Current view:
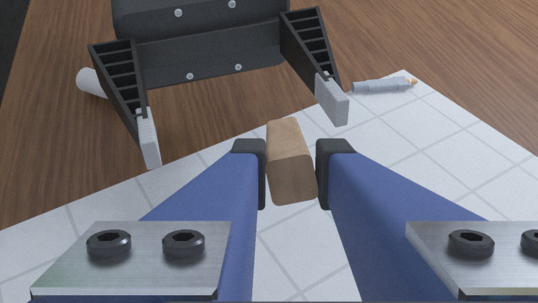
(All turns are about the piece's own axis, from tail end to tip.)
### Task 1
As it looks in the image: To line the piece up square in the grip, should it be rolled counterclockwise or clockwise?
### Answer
clockwise

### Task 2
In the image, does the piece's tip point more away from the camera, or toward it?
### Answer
away

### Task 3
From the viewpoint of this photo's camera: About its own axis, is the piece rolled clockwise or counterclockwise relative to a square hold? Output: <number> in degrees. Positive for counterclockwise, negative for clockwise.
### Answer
12

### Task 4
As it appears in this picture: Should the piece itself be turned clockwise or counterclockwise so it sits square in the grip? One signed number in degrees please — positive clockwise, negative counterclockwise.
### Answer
12

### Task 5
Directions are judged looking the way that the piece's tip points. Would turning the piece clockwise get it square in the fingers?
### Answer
yes
